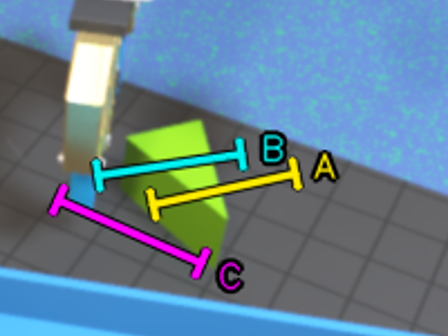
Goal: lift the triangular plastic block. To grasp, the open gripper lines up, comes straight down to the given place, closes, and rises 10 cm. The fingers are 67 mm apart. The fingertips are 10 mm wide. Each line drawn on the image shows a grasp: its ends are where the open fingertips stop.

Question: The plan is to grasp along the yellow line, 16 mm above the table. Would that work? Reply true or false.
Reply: true
